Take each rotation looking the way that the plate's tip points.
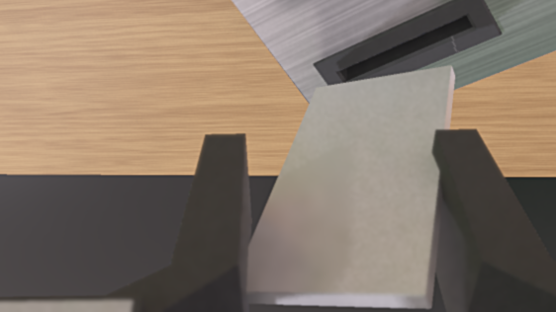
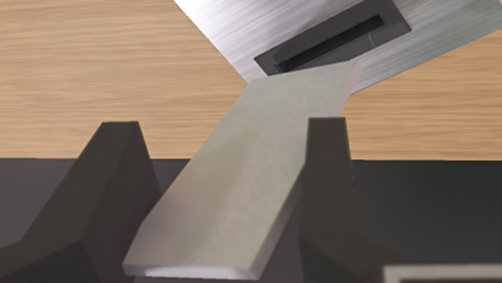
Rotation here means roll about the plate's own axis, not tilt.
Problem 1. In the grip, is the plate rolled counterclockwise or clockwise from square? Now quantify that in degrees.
Counterclockwise, 22.4°

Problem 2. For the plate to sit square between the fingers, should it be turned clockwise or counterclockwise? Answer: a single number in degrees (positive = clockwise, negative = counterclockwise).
+22.4
